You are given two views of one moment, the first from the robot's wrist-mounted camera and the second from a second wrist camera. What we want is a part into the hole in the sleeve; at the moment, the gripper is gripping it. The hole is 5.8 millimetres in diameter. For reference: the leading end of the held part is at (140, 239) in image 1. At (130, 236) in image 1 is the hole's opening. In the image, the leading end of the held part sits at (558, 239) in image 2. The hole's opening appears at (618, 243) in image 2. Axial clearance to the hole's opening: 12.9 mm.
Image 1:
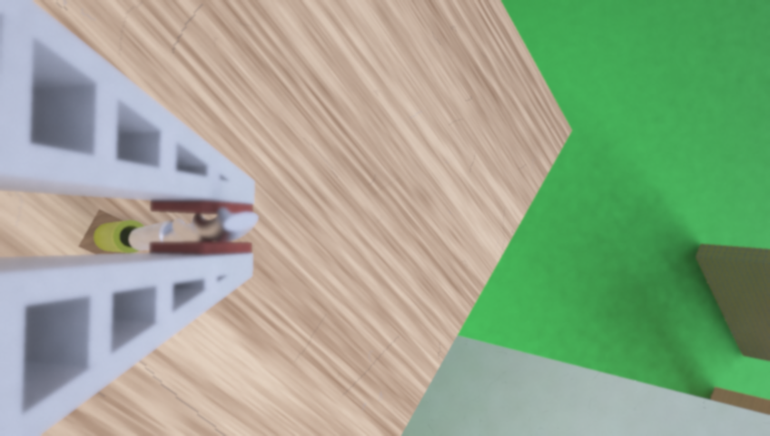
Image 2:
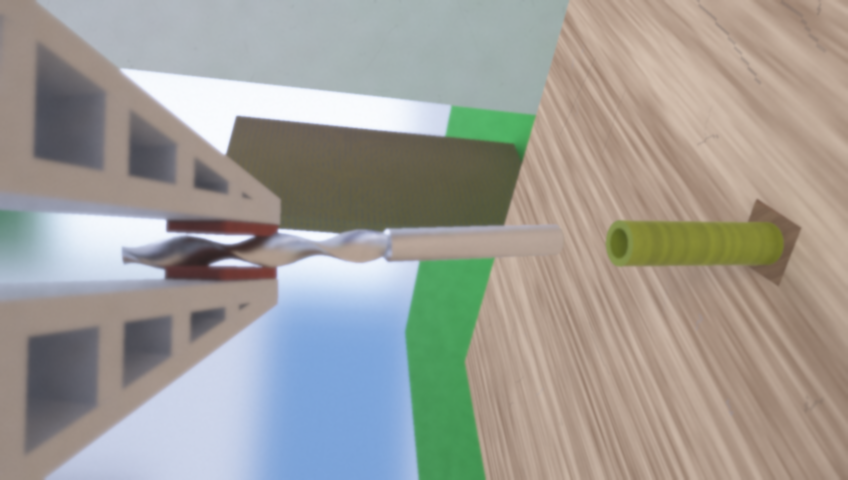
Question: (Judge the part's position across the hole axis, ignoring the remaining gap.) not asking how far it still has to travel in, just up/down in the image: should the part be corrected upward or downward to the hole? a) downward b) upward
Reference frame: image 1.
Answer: b

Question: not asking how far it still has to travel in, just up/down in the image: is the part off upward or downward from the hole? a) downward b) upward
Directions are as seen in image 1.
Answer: a

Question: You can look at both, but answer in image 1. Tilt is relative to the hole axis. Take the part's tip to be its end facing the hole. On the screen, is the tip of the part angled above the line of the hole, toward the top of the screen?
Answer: No

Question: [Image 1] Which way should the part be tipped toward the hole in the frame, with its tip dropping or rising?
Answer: rising

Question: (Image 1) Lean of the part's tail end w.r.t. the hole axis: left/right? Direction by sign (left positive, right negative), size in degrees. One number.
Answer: 0

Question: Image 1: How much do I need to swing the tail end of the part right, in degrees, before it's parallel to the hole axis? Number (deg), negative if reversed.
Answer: 0
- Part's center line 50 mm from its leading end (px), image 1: (198, 229)
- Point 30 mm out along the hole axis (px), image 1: (157, 235)
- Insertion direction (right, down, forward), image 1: [-0.54, 0.03, 0.84]
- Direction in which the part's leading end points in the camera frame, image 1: [-0.54, 0.06, 0.84]
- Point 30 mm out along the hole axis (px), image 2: (470, 243)
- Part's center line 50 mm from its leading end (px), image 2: (278, 249)
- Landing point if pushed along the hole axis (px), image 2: (619, 239)
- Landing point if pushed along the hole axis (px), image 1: (130, 239)

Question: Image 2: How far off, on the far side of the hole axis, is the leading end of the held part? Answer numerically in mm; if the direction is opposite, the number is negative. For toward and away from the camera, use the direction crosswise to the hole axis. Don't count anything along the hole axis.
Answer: 0
